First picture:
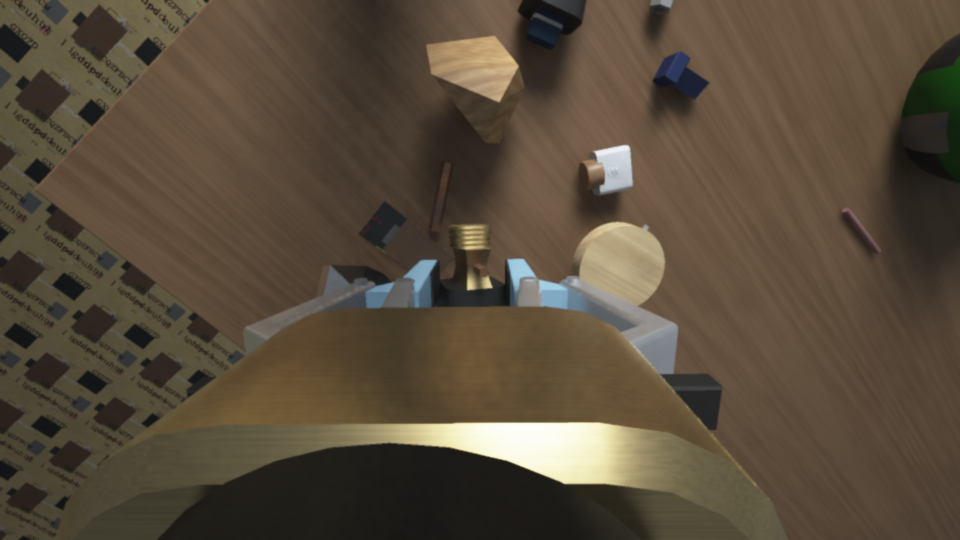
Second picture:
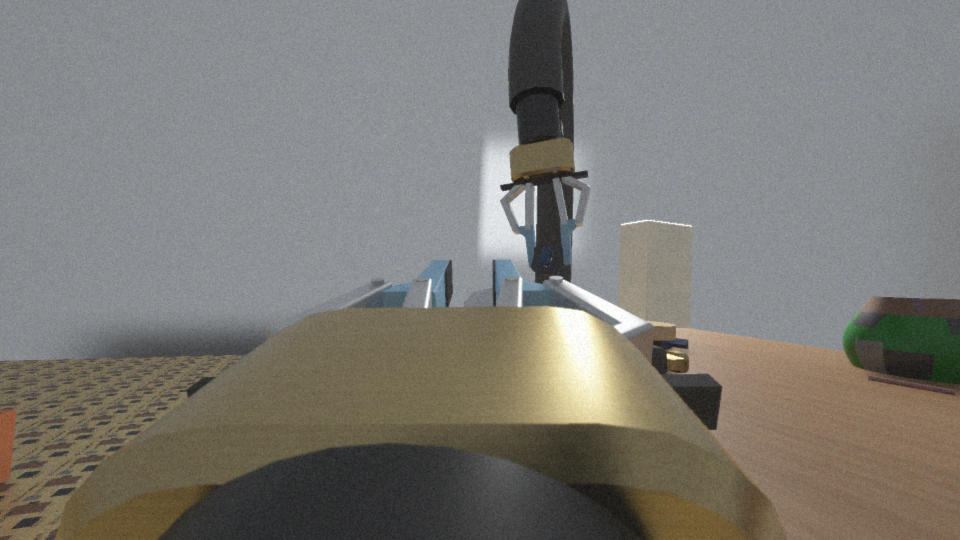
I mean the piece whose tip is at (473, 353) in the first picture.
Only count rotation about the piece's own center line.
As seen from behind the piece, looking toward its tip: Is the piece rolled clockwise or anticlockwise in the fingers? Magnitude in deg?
16.8 deg anticlockwise
